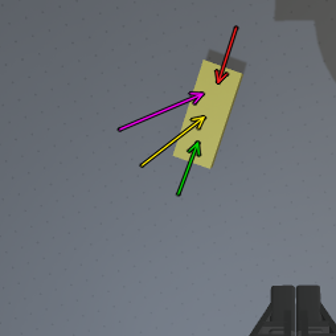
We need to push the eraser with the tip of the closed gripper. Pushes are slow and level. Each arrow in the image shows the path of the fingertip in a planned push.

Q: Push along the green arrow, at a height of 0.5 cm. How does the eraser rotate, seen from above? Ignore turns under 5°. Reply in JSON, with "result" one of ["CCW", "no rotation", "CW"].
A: {"result": "no rotation"}
